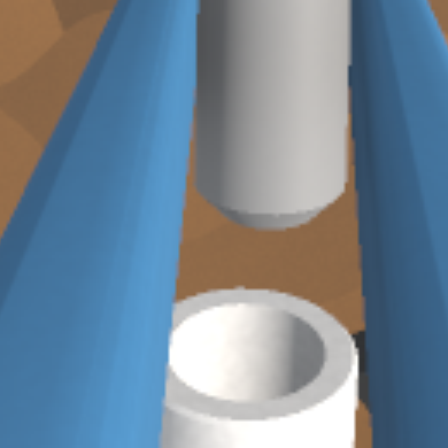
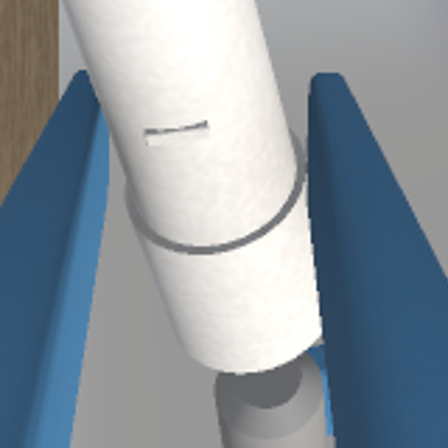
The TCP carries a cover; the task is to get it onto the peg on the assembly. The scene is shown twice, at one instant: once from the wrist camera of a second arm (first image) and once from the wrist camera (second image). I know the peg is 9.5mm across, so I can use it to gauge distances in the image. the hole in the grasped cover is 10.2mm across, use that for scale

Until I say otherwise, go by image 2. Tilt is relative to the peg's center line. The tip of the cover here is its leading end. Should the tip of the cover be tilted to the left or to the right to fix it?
The tip should be tilted to the left.

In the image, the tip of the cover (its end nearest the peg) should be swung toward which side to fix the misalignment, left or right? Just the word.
left

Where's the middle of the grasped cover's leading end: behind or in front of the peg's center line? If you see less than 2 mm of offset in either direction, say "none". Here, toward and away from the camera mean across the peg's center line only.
none

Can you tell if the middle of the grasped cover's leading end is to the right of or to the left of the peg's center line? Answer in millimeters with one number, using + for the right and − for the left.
-0.5

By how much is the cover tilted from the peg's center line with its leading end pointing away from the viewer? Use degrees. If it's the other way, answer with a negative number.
-1.9

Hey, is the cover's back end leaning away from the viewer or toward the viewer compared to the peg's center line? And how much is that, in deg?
Away, 1.9°

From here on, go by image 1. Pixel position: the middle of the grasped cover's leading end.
(246, 350)

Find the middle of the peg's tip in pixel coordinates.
(268, 208)

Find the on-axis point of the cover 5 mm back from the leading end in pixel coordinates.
(243, 419)

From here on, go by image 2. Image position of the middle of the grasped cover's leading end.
(252, 297)

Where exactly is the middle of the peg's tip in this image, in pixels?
(267, 376)

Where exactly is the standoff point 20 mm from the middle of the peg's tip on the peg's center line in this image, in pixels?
(251, 234)

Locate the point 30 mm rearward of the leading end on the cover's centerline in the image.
(174, 47)

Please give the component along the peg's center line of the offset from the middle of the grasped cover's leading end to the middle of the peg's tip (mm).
9.8 mm

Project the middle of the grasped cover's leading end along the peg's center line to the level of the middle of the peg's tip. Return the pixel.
(260, 363)

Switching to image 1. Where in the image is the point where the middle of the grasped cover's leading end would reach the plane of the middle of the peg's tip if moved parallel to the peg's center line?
(250, 203)

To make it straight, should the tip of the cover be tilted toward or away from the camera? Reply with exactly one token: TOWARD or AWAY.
AWAY

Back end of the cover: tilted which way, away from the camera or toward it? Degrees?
Away from the camera, 6.8°
